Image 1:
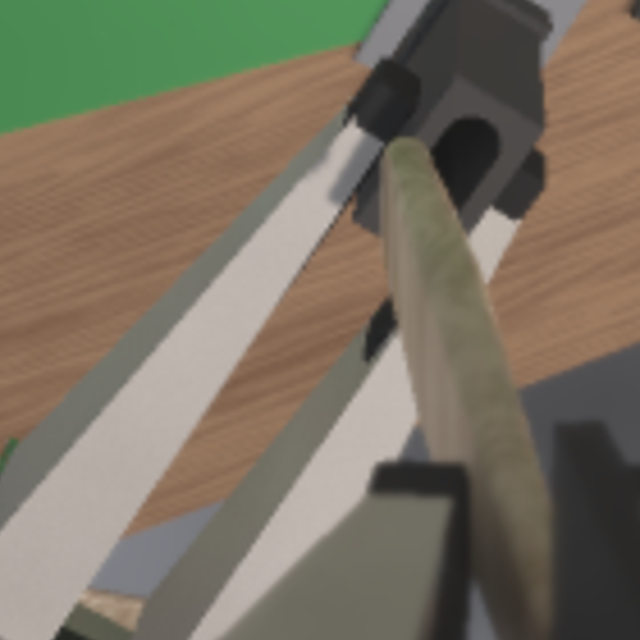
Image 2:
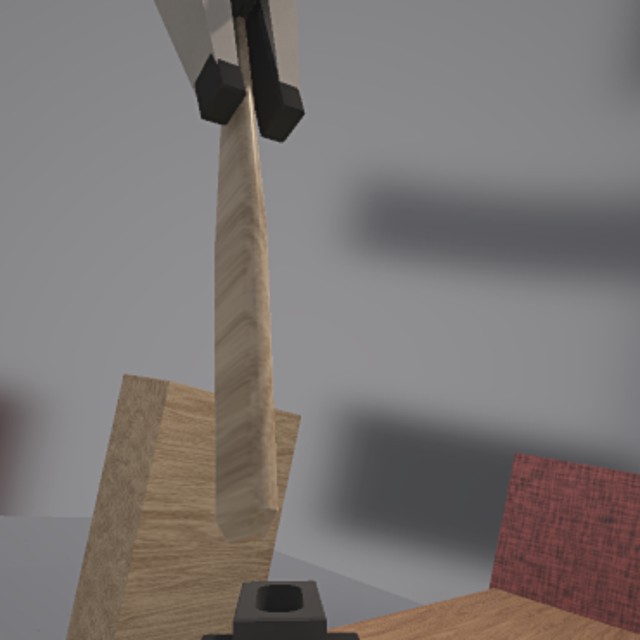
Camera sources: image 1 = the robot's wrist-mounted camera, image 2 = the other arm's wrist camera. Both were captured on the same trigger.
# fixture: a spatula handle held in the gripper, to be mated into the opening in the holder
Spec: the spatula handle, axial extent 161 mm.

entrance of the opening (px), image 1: (448,176)
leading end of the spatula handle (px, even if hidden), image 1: (402,196)
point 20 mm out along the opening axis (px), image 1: (443,250)
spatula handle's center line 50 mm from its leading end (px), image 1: (439,309)
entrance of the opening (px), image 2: (279,597)
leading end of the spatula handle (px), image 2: (246,540)
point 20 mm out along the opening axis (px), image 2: (278,482)
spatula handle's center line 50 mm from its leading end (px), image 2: (240,288)
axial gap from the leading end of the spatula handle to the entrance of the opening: 10.1 mm
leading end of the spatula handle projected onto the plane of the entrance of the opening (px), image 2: (246,599)
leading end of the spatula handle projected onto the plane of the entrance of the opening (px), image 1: (407,162)

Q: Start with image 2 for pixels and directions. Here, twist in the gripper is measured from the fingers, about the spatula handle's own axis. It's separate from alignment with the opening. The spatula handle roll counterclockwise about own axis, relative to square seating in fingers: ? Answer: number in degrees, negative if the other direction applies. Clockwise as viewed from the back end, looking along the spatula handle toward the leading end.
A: -0.2

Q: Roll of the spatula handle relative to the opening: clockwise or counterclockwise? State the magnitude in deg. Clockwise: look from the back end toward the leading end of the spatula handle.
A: counterclockwise, 31.8°

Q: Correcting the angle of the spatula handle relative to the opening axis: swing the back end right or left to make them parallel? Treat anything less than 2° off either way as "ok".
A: ok

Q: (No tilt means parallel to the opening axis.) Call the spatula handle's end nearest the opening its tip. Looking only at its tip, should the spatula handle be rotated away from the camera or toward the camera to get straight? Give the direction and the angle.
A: Away from the camera, 16.0°

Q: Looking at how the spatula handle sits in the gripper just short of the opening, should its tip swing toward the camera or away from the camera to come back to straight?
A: Its tip should swing 16.0° away from the camera.
